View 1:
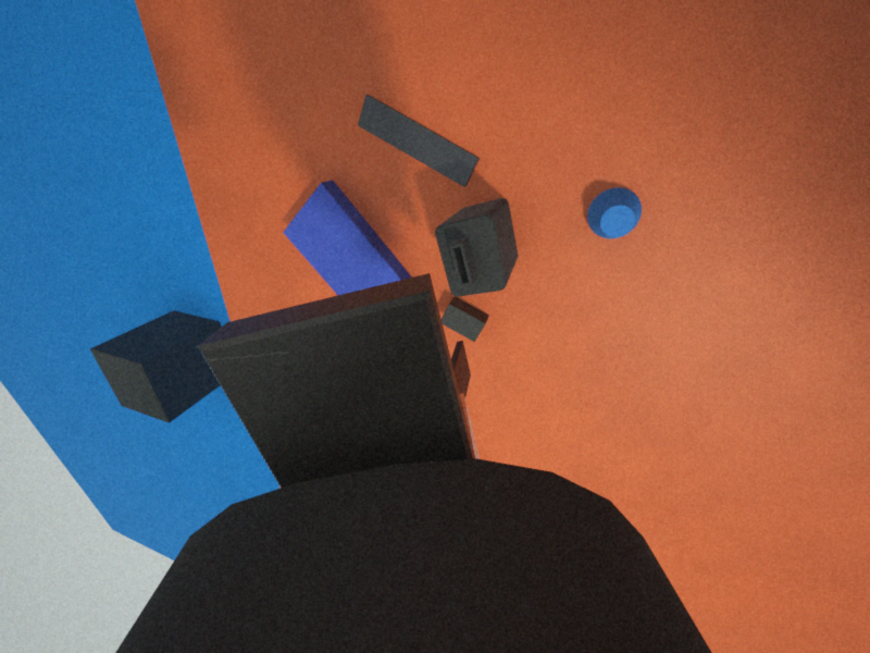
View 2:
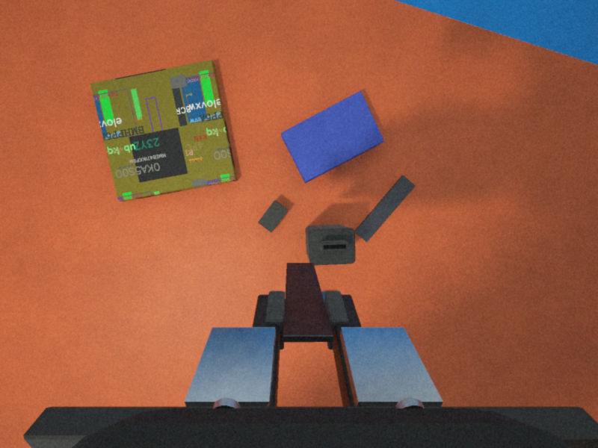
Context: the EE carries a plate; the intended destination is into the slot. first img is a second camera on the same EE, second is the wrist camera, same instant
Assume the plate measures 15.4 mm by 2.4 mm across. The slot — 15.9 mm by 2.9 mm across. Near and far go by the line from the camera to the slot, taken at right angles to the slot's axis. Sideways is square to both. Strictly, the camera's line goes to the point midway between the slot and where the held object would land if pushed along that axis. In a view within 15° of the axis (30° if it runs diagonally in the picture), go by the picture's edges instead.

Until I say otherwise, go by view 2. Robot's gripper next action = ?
Swing the plate's back end 6.4 degrees toward the top of the picture, pivoting on its tip. Turn it 2.3 degrees anticlockwise, as seen from its back end. Move the plate 26.2 mm to the right and 5.0 mm toward the top of the picture. Then push it straight in.
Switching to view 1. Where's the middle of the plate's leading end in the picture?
(464, 358)
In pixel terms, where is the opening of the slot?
(460, 265)
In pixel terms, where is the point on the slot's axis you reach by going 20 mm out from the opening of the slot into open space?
(447, 282)
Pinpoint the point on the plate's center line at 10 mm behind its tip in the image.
(460, 372)
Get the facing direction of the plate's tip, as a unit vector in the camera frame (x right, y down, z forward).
[0.24, -0.46, 0.85]
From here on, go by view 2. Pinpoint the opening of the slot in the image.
(335, 246)
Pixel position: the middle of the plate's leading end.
(300, 264)
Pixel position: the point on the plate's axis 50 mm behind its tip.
(305, 309)
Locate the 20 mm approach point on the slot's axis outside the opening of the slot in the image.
(340, 251)
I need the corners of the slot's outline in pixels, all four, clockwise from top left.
(323, 245), (346, 244), (346, 248), (324, 249)
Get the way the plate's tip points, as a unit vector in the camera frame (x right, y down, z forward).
[-0.01, -0.19, 0.98]
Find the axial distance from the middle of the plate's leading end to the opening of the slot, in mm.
34.2 mm
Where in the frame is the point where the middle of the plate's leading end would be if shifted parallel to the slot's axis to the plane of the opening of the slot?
(298, 253)
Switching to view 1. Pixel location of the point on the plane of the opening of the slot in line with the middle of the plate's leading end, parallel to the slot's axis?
(482, 318)
